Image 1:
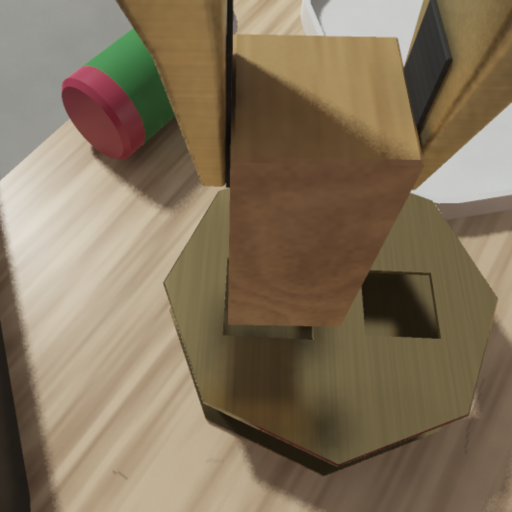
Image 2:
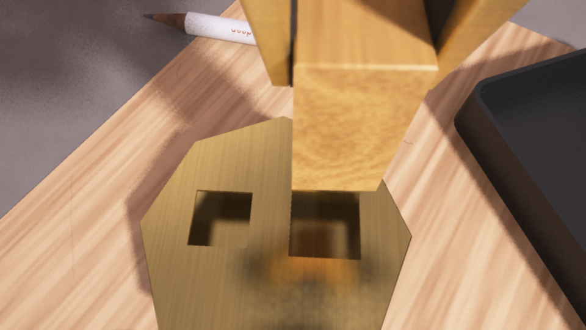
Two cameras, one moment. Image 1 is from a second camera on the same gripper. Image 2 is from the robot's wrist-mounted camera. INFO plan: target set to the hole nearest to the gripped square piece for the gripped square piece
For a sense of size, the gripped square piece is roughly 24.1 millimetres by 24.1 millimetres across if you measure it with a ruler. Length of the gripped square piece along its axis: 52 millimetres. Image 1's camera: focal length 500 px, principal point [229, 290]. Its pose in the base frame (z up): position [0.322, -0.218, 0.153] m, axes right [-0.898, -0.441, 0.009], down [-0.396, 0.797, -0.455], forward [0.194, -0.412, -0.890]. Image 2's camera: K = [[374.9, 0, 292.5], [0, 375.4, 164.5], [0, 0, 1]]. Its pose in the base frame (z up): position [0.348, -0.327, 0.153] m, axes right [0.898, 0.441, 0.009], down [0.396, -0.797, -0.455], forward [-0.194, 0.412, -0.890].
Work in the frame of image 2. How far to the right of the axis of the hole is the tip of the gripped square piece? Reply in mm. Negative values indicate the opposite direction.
-3
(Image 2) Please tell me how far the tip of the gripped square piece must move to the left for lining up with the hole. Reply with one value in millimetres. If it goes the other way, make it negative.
-3
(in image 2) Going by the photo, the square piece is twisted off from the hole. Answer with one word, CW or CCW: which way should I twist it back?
CW
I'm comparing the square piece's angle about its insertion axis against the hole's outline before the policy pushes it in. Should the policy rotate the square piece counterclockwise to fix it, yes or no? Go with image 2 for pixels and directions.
No.
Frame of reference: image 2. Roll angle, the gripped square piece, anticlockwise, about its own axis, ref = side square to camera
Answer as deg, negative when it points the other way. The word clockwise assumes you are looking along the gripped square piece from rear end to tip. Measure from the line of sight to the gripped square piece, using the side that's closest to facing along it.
12
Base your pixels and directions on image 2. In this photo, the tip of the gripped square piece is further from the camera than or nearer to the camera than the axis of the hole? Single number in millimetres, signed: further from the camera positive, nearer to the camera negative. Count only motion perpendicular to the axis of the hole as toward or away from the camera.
11
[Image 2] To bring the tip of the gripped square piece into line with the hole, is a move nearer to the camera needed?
yes
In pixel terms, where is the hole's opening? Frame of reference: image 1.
[268, 296]
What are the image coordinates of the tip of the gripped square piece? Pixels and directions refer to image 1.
[282, 277]
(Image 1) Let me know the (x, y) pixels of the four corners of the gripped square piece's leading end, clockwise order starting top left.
[232, 234], [329, 235], [336, 325], [230, 323]
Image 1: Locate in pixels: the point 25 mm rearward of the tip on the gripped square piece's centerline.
[296, 211]
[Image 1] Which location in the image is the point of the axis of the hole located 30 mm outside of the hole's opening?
[278, 241]
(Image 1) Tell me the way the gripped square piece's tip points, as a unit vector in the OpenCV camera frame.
[-0.01, 0.46, 0.89]
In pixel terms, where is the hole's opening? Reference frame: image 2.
[325, 223]
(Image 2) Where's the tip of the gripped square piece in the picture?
[332, 154]
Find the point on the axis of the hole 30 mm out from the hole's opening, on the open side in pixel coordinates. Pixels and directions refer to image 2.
[333, 190]
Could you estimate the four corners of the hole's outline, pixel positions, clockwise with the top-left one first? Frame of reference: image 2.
[291, 189], [359, 192], [361, 260], [288, 256]
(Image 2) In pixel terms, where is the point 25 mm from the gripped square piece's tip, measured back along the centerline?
[342, 104]
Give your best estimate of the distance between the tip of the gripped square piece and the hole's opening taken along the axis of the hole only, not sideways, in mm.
32
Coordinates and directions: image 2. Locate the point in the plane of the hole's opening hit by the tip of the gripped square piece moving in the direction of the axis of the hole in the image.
[323, 195]
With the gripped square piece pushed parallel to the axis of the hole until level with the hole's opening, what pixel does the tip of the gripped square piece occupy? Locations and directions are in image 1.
[270, 331]
